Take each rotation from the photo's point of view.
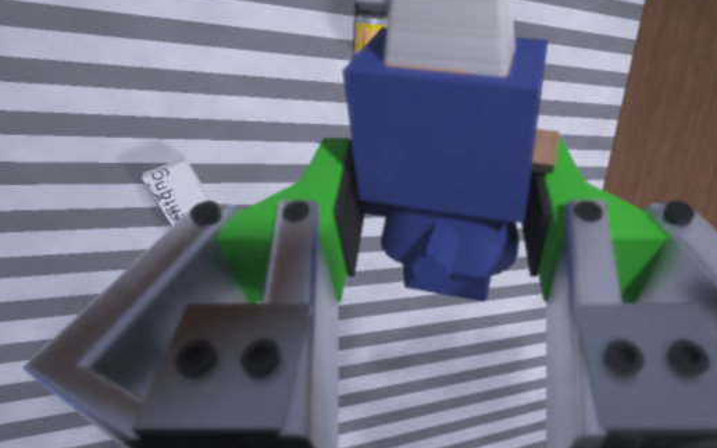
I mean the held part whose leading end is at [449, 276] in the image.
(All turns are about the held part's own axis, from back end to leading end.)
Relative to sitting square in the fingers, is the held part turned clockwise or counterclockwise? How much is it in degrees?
13 degrees clockwise

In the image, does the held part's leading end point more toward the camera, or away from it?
away
